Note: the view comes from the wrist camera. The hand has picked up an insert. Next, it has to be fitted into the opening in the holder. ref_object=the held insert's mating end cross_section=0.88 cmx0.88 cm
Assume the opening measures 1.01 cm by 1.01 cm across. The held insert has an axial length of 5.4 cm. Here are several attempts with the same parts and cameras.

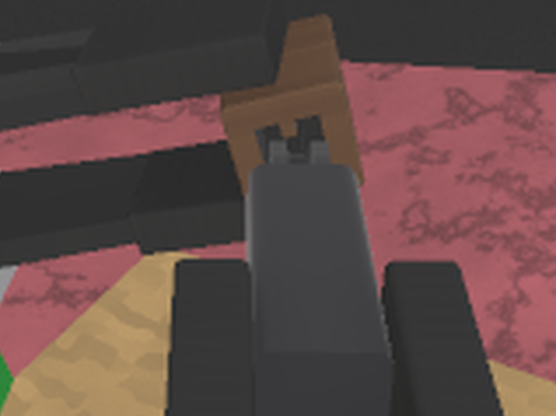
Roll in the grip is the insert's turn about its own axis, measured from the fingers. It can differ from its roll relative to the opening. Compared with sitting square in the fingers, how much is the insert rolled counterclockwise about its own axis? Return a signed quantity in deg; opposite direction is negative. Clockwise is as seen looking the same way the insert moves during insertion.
0
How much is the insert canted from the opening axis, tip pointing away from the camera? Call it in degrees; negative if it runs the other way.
2
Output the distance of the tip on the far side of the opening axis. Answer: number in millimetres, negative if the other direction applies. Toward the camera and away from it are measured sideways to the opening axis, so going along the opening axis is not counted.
1.5
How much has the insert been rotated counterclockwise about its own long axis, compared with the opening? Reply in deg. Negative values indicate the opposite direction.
-16
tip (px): x=297, y=166

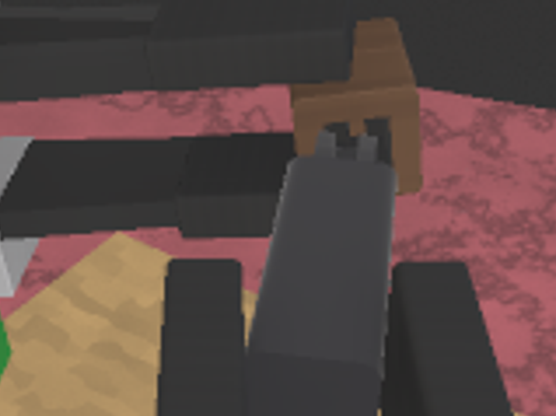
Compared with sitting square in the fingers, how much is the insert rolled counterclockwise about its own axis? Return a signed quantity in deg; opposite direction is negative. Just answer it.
0
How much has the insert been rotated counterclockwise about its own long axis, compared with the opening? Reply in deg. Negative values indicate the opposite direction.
-9
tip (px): x=345, y=158

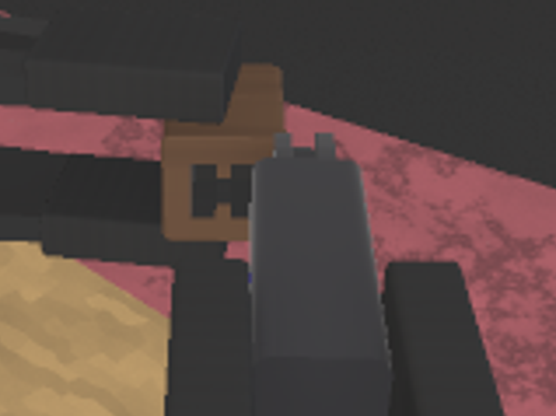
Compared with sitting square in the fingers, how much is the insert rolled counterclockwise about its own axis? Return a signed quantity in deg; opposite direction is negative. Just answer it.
0
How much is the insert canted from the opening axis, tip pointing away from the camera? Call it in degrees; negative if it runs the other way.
0
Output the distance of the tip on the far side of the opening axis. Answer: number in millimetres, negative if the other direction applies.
-5.8
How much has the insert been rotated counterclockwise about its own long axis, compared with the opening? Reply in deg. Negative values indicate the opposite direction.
0
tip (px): x=302, y=157

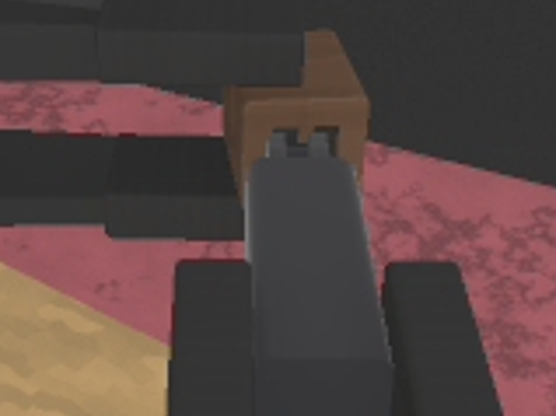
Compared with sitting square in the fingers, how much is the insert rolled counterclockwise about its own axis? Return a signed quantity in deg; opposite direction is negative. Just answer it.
0
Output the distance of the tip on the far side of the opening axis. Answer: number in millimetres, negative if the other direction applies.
-0.9
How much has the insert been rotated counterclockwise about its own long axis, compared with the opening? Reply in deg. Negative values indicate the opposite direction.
0
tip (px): x=295, y=156

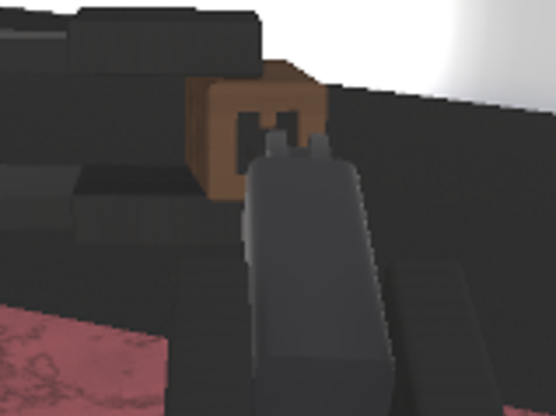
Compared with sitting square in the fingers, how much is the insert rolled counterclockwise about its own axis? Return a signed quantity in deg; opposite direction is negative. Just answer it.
-3
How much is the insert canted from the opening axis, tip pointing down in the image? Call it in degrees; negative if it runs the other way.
-17
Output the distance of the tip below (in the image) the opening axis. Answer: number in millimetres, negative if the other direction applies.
0.3
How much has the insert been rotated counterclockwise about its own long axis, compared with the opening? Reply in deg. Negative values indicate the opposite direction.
-1
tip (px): x=295, y=156

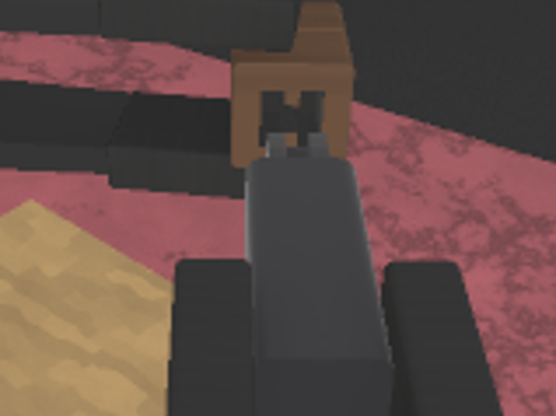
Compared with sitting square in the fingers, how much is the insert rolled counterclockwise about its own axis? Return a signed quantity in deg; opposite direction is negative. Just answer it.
0
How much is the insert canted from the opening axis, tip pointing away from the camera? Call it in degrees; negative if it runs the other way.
0
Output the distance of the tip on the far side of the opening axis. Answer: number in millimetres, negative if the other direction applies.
0.3
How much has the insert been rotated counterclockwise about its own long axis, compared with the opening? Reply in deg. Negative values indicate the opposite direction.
0
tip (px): x=295, y=156

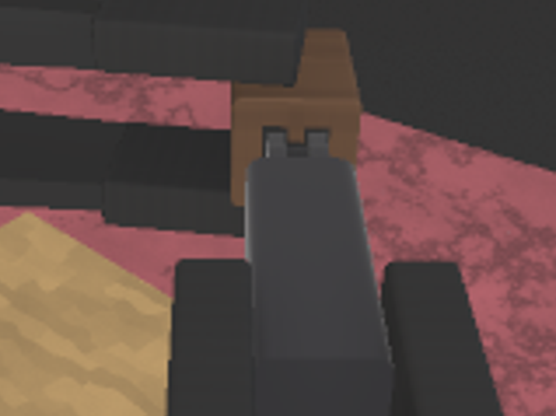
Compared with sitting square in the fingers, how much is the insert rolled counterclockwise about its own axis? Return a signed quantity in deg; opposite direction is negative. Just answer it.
0
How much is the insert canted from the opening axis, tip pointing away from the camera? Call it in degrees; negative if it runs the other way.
0
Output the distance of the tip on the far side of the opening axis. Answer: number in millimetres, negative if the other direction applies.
0.0
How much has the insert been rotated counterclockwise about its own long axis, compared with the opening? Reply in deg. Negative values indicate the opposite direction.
0
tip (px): x=295, y=156

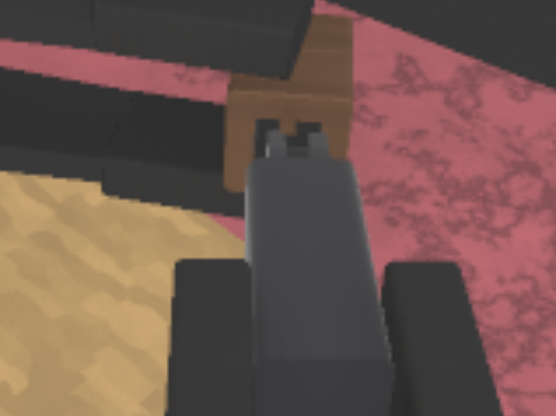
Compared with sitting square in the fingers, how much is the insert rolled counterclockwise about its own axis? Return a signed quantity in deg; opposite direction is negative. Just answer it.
-1
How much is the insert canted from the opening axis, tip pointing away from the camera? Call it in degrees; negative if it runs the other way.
5
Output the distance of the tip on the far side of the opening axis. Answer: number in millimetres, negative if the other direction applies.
-0.2
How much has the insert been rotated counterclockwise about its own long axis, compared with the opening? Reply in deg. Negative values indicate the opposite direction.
0
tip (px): x=295, y=156
